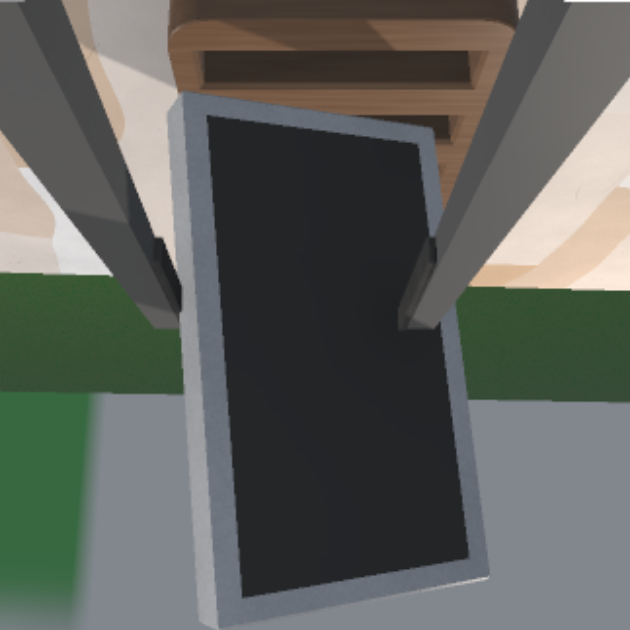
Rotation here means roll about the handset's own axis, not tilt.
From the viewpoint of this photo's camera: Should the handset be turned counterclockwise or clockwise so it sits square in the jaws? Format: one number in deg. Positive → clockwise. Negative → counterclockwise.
-26.9
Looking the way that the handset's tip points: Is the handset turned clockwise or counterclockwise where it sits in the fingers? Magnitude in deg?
Clockwise, 26.9°
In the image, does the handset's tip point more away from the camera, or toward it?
Away
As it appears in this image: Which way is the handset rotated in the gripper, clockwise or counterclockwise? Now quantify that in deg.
Clockwise, 26.9°
